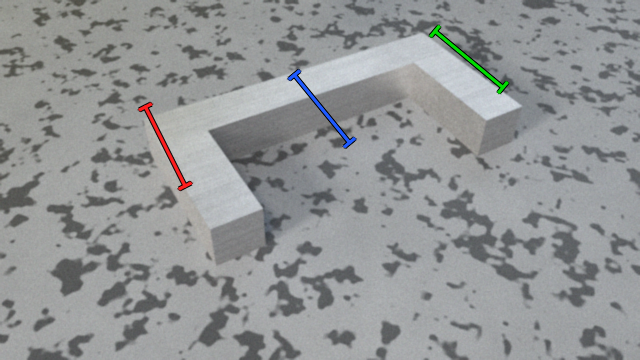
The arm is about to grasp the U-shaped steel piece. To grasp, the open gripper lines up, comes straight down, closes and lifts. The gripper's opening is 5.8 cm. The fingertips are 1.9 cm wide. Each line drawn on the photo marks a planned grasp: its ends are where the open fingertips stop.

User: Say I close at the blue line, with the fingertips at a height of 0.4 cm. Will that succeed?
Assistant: Yes
